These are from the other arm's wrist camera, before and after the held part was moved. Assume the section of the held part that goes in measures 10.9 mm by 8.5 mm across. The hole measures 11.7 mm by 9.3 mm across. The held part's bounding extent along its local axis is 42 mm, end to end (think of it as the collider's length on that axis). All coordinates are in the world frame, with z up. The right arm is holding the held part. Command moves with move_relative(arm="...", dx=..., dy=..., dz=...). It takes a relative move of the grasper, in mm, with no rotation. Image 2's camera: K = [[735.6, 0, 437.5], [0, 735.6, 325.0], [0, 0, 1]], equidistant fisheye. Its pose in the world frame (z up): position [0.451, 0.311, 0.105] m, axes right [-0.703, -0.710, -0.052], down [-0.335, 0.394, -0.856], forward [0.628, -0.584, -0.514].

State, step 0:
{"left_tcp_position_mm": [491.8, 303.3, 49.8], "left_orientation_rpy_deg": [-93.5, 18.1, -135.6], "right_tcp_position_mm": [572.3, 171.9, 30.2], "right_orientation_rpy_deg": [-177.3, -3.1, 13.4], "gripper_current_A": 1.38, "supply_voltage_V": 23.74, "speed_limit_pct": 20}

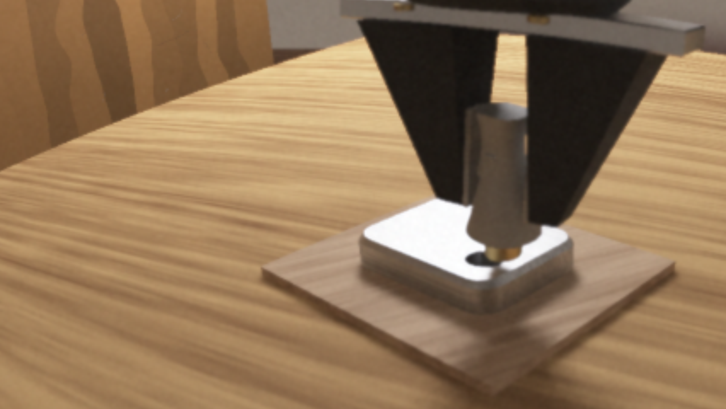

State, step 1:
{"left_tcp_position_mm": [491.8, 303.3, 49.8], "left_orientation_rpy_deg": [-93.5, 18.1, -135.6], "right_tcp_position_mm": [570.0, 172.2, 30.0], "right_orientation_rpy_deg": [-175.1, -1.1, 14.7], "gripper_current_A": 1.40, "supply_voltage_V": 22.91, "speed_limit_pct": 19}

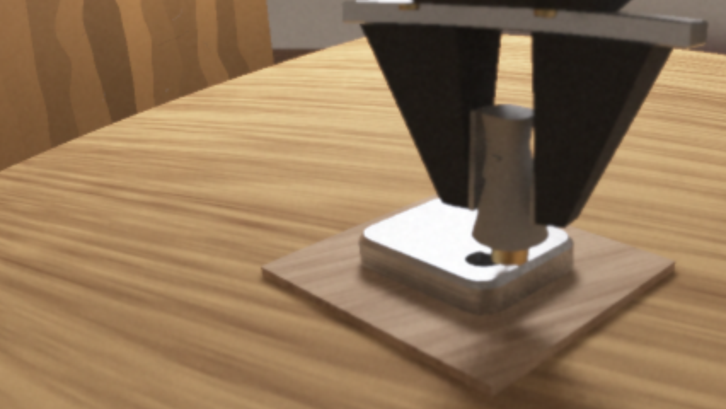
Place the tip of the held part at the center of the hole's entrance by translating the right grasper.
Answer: move_relative(arm="right", dx=9.4, dy=0.2, dz=-3.1)
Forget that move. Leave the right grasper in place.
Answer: move_relative(arm="right", dx=0.0, dy=0.0, dz=0.0)
